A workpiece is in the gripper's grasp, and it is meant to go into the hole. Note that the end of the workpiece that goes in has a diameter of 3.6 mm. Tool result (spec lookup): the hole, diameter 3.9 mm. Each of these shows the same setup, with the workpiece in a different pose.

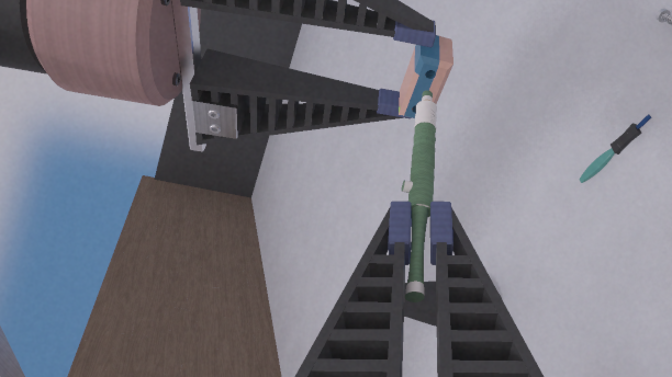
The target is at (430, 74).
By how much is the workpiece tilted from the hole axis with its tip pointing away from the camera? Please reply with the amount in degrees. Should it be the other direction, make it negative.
-2.2
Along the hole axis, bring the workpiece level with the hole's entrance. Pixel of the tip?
(427, 74)

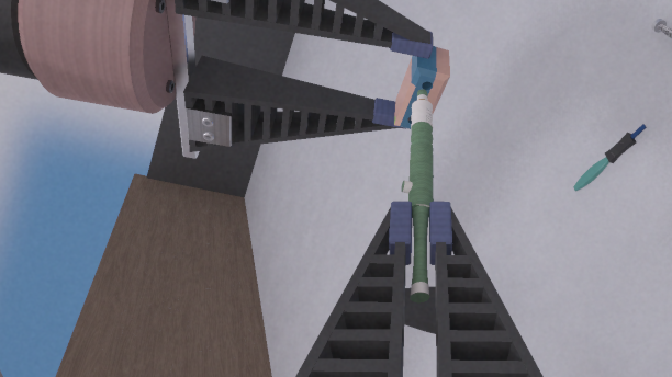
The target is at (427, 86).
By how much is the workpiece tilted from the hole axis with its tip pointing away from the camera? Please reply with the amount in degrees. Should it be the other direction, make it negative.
-2.8
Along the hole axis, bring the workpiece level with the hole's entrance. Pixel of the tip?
(422, 80)

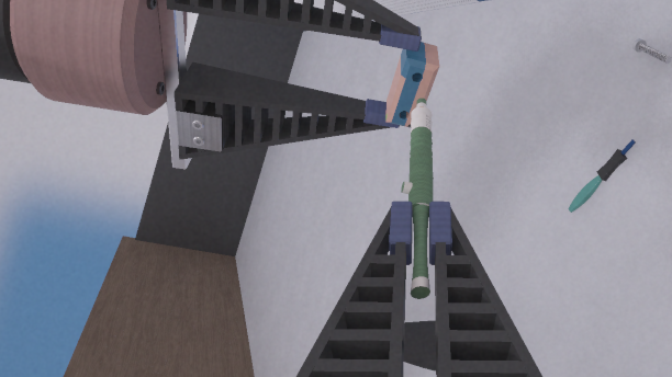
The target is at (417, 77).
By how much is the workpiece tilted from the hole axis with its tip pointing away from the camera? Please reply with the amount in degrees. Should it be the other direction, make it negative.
-4.6
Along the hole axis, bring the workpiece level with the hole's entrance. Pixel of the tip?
(420, 86)

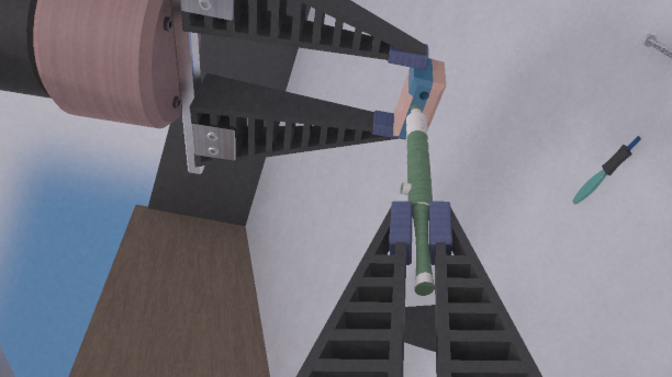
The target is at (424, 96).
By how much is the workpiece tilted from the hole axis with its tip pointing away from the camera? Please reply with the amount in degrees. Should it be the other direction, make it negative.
2.0
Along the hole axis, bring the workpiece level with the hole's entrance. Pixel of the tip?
(415, 91)

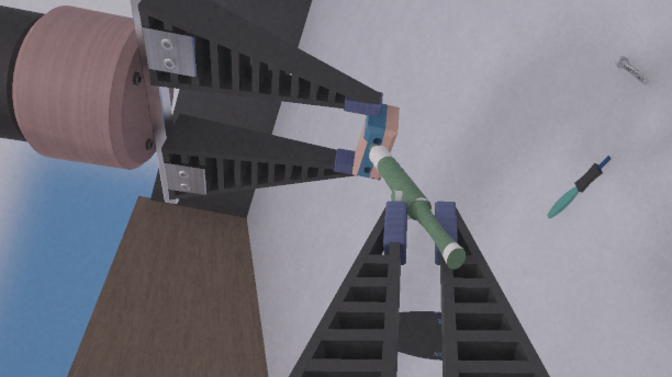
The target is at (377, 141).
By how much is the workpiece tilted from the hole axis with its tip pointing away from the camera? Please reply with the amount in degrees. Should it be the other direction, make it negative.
23.5
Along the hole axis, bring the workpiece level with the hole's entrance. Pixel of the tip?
(376, 122)
